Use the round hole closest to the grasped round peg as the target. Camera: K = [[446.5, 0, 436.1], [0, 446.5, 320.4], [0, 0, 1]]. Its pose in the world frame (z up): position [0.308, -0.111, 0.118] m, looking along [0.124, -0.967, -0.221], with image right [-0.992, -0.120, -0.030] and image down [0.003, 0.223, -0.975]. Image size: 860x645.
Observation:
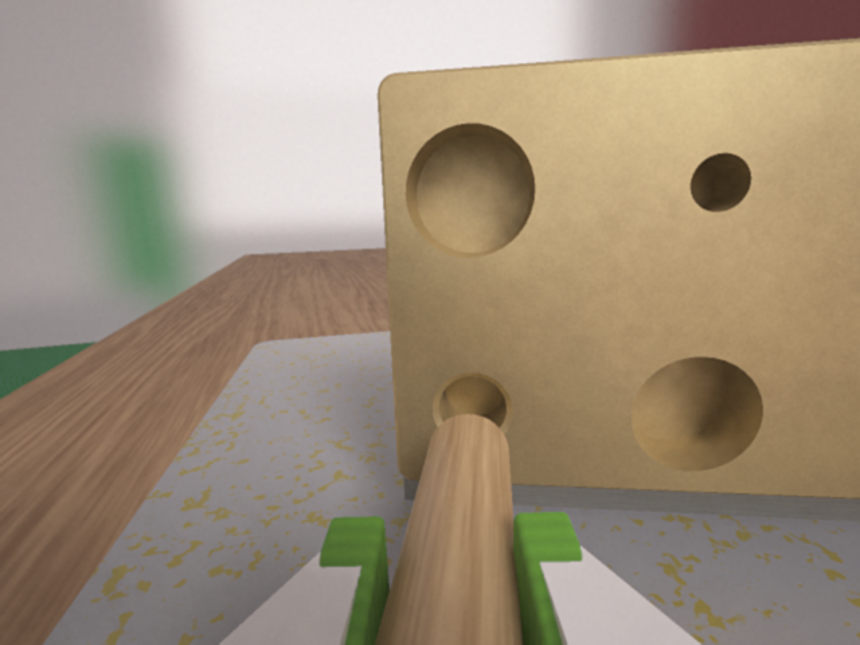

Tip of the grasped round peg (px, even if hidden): (469, 447)
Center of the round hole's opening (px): (472, 410)
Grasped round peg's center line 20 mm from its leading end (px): (463, 504)
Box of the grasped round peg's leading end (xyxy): [436, 417, 502, 477]
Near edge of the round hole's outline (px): (475, 378)
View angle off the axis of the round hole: 24°
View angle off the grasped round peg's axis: 29°
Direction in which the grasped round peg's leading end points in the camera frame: [0.12, -0.22, 0.97]
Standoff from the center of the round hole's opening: 16 mm
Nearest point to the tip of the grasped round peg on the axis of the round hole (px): (469, 440)
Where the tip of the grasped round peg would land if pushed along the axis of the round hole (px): (472, 416)

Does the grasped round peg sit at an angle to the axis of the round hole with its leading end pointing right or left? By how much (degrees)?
0°

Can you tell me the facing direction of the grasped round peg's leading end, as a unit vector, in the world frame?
[0.00, -1.00, 0.00]

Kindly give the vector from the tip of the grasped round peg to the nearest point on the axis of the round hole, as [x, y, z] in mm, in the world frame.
[0.0, 0.0, 1.7]

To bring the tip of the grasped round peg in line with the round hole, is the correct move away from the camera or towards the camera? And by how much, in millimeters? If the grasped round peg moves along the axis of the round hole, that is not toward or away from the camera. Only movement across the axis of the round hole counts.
2 mm towards

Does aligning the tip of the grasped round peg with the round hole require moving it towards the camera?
Yes

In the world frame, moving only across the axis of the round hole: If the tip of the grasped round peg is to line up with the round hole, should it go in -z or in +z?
+z
